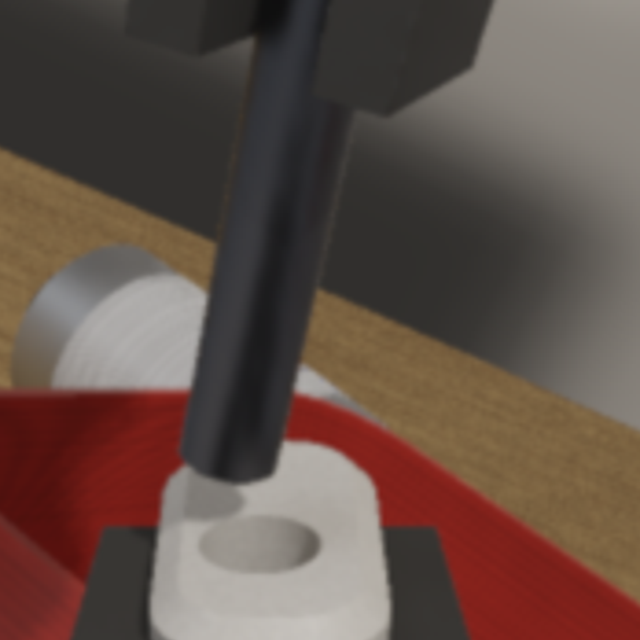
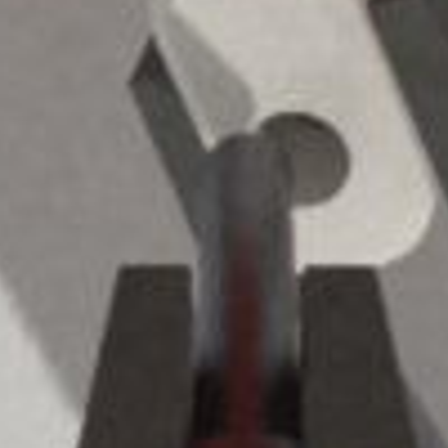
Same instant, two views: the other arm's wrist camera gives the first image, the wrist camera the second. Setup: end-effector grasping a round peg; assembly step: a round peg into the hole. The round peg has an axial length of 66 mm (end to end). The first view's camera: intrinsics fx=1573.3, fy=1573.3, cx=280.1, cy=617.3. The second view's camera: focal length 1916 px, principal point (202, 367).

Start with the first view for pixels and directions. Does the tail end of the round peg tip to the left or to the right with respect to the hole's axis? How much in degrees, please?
Right, 11°
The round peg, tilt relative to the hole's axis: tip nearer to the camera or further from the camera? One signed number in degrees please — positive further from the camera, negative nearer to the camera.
3
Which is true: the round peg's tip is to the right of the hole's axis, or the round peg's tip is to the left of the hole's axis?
Left
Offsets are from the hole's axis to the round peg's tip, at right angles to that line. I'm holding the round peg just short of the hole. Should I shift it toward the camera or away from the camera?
I should shift it toward the camera.
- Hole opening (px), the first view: (259, 543)
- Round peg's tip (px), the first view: (227, 461)
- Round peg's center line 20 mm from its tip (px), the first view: (271, 246)
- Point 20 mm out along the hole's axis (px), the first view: (258, 328)
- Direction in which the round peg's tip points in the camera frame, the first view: [-0.19, 0.82, 0.54]
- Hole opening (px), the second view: (297, 160)
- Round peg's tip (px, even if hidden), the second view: (246, 171)
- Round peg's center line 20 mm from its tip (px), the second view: (246, 274)
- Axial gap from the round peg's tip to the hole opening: 6.4 mm
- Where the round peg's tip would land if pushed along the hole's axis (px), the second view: (259, 140)
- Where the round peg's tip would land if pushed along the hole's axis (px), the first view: (229, 526)
